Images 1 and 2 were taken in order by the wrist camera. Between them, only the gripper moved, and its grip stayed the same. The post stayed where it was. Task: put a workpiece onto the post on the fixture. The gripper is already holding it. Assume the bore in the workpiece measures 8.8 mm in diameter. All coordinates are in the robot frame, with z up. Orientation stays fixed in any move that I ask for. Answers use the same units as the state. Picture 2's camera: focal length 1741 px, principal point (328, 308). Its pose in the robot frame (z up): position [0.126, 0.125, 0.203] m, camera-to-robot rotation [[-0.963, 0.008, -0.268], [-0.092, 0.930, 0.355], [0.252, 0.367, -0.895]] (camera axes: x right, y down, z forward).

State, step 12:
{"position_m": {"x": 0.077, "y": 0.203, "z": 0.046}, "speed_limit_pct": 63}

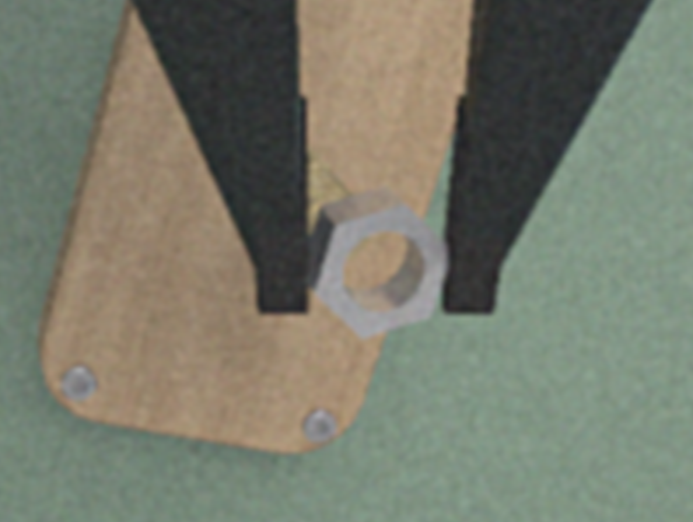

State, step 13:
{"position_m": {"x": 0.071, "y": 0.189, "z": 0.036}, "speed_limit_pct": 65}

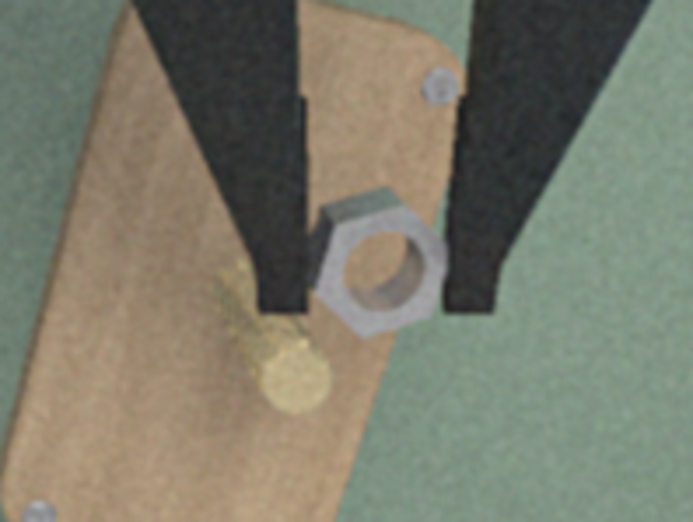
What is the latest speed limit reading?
65%

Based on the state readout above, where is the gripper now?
{"x": 0.071, "y": 0.189, "z": 0.036}
